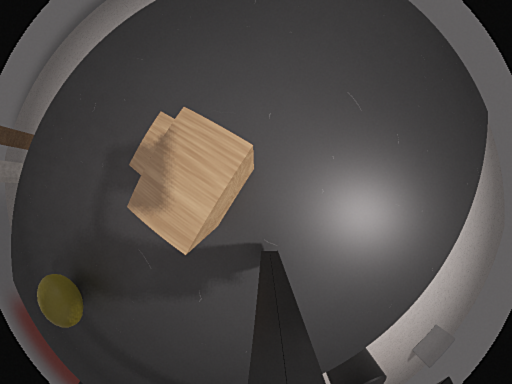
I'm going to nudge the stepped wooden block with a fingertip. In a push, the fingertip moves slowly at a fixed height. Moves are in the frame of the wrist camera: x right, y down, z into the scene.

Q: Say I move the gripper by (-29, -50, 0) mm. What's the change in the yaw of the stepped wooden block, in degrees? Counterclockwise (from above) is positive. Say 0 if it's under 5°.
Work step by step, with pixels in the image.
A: The push goes from (268, 259) to (225, 185).
In the image, it goes mostly up.
The center of mass is at (193, 174). Projected to the push's height, it's at (201, 177).
The push's line passes right of the center of mass.
Pushing up, right of the center of mass, turns it counterclockwise.
Answer: 13

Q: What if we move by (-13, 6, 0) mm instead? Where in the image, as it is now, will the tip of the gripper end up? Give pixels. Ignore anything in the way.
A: (249, 267)

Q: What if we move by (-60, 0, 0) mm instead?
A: (184, 255)
